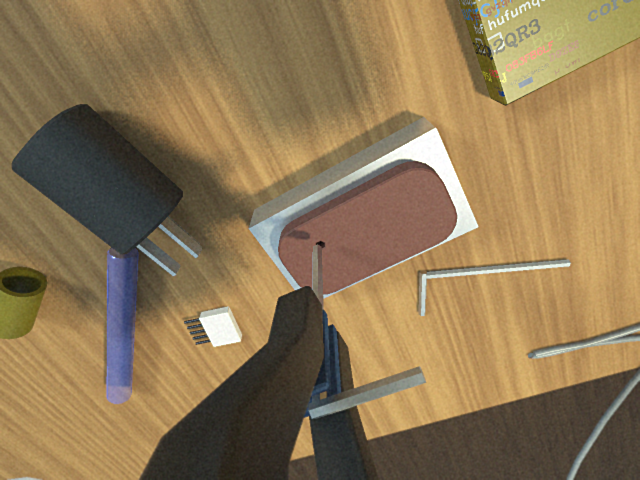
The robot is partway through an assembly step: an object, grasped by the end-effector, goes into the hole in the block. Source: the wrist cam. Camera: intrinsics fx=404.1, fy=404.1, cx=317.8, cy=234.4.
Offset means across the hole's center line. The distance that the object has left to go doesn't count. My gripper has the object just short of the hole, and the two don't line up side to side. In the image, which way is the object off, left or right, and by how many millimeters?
Left, 1.2 mm

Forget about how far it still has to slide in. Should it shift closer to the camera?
No
